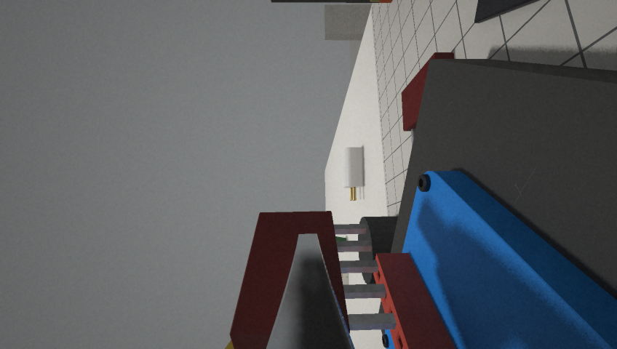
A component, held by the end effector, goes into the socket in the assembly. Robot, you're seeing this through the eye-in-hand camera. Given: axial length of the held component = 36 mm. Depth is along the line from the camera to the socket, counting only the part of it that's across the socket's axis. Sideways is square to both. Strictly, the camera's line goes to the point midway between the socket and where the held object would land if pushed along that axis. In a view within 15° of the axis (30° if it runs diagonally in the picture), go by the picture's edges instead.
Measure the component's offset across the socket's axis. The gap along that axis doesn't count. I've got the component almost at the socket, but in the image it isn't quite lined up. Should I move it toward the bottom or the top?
bottom
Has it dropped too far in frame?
No
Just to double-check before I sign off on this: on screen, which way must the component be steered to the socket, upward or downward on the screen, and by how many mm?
Downward, 13.7 mm
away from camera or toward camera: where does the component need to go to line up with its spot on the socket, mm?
away from camera, 13.8 mm
